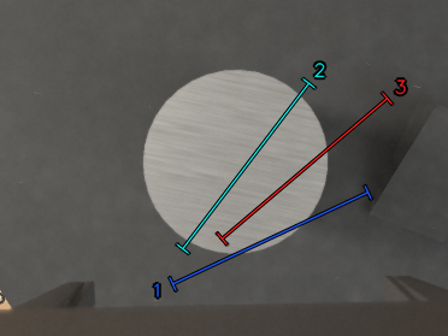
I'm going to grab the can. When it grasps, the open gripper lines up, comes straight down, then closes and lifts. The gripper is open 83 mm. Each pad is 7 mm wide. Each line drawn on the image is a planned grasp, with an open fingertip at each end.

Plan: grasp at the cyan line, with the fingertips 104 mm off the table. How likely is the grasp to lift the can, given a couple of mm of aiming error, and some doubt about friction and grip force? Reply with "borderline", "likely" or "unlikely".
likely
